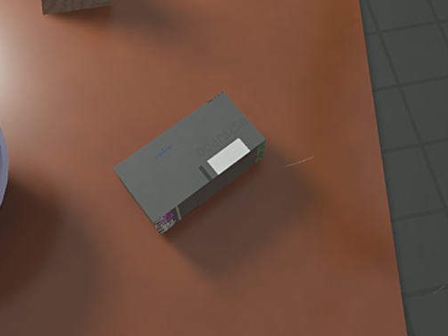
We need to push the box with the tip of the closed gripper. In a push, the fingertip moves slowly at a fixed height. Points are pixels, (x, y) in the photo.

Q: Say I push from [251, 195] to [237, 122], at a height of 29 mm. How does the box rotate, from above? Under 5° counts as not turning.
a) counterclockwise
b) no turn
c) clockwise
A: a

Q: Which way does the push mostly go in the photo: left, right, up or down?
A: up
